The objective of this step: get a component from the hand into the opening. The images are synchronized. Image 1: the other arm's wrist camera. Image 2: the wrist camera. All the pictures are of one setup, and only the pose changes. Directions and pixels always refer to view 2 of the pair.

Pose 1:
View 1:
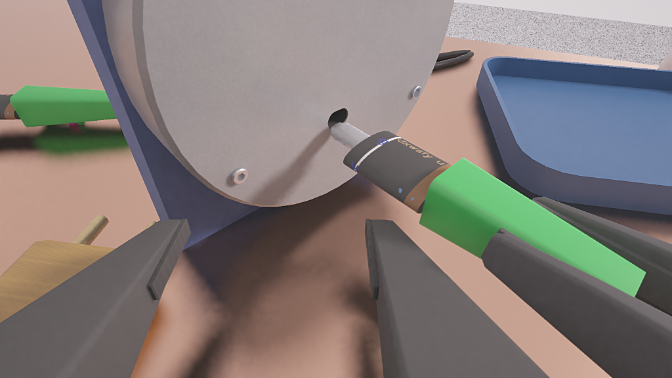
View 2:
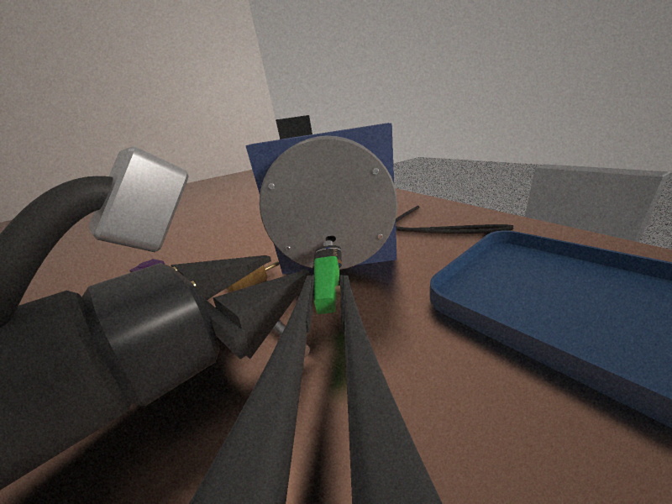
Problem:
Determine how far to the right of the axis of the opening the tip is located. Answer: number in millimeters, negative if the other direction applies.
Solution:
-1.9

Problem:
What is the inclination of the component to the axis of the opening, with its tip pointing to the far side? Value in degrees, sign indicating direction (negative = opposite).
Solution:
0
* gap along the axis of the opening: 1.6 mm

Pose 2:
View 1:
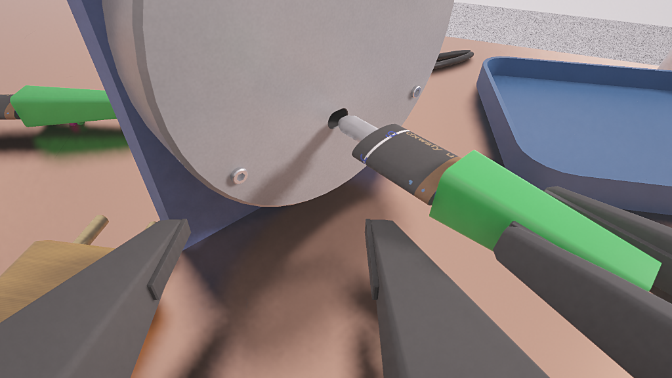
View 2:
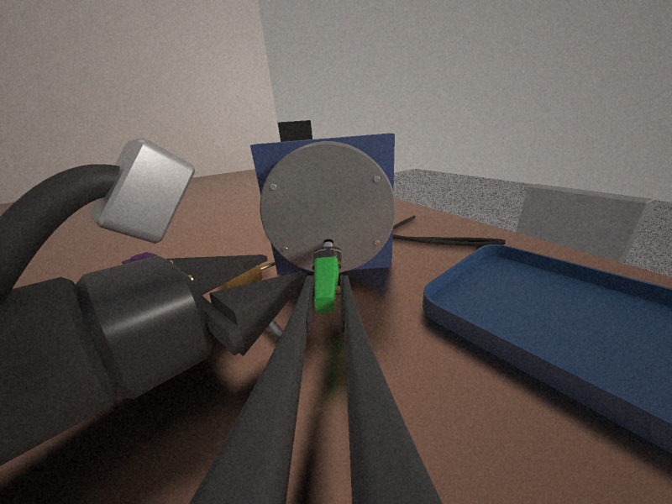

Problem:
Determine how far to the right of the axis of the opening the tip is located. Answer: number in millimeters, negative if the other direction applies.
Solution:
-0.1

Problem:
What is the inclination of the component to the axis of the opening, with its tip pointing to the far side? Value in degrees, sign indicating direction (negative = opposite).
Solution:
0
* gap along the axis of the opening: 2.6 mm

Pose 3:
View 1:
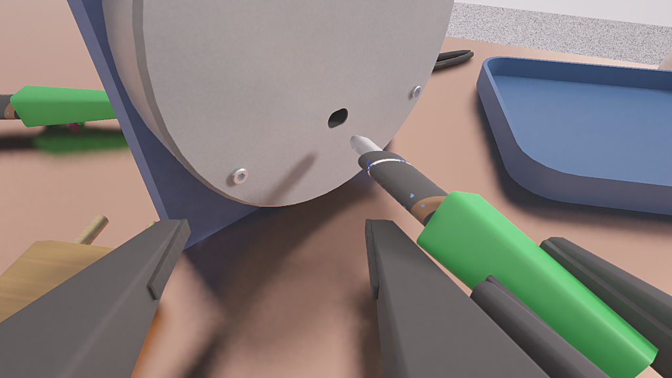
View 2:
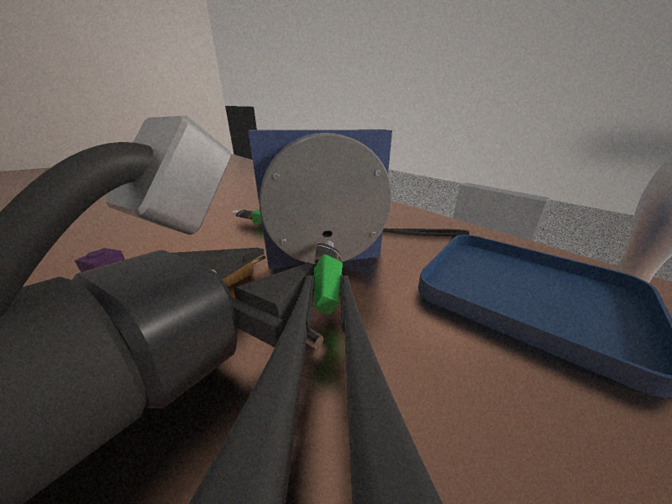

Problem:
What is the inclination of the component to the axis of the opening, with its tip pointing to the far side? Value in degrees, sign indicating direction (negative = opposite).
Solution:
5
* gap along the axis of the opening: 8.7 mm
